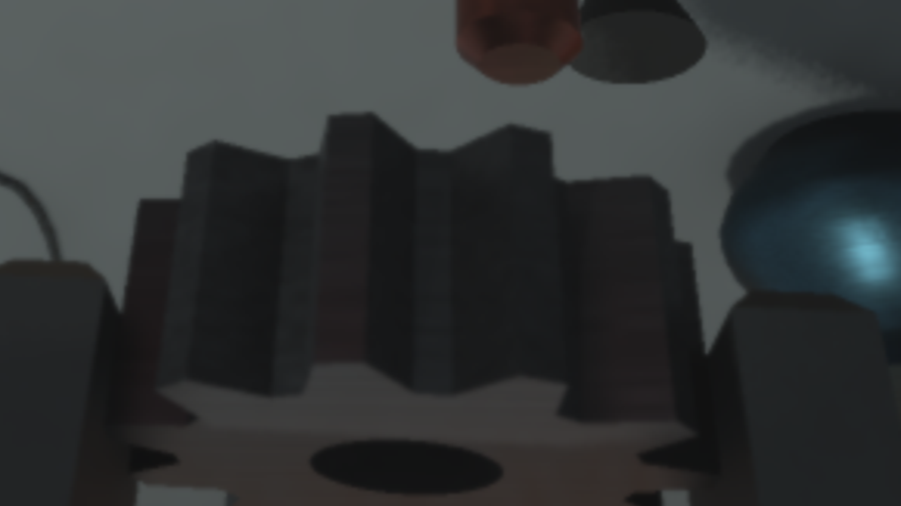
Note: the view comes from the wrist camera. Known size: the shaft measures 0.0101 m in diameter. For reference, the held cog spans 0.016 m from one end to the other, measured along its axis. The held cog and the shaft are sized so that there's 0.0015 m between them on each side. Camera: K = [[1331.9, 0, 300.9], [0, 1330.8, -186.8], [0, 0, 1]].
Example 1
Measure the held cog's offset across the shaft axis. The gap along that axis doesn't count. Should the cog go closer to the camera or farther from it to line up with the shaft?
Closer

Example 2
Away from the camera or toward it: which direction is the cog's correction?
Toward the camera.

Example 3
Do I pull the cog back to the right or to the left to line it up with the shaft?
right
